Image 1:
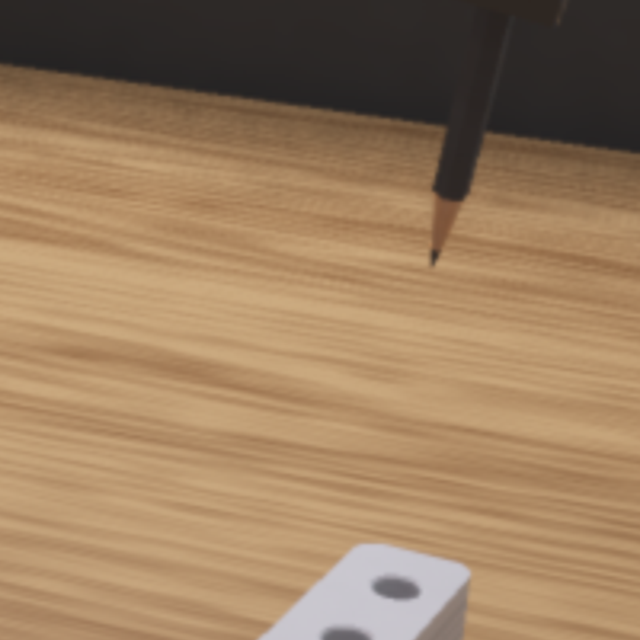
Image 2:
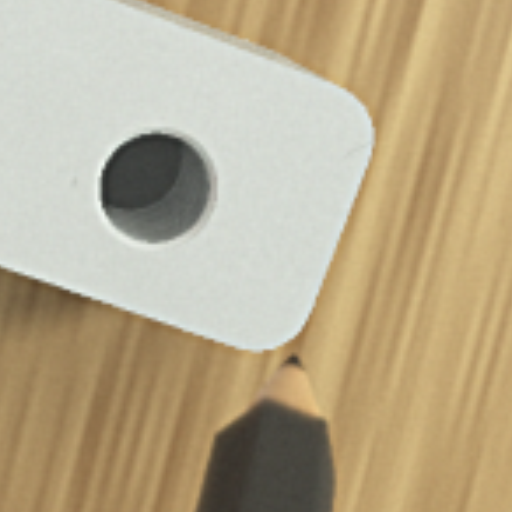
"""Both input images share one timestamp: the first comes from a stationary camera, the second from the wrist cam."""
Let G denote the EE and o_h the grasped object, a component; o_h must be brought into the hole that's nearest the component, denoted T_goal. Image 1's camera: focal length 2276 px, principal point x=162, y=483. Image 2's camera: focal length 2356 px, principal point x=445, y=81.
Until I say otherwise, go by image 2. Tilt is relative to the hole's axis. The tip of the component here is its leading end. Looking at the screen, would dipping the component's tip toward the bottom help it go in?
Yes
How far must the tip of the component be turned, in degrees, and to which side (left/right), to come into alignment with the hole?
13.8 degrees, left
